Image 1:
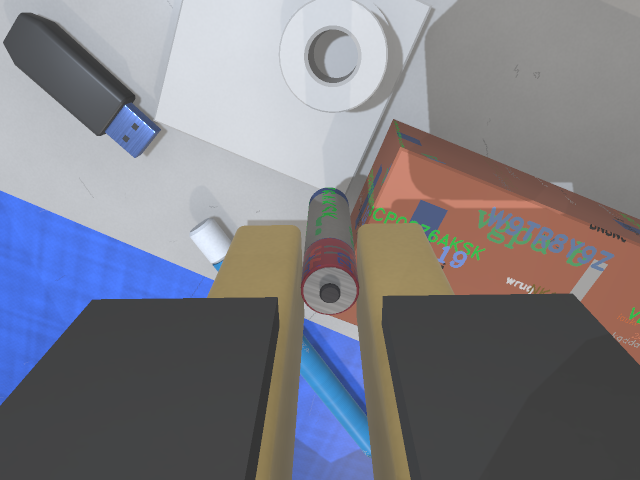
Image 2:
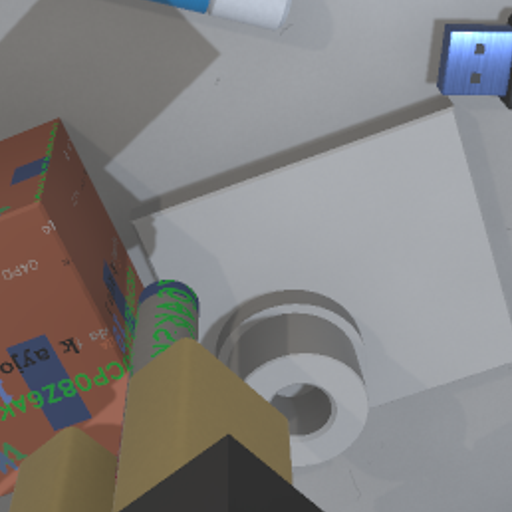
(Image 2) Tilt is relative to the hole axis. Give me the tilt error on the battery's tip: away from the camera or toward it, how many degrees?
Toward the camera, 3°
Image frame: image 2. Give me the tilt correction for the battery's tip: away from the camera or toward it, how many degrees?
Away from the camera, 3°
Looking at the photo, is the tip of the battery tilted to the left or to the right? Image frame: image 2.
To the right.
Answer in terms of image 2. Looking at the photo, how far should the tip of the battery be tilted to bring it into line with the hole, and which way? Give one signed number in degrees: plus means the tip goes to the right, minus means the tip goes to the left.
-4°
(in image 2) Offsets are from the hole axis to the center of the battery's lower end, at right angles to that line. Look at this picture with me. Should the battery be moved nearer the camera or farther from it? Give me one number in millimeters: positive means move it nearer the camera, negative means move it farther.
-30 mm
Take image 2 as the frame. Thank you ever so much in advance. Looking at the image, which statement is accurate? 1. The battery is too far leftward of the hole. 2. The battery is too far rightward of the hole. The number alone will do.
1
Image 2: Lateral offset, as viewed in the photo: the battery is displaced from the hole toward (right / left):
Left
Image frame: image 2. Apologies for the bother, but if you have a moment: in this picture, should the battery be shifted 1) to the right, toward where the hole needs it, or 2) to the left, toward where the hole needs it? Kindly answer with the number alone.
1
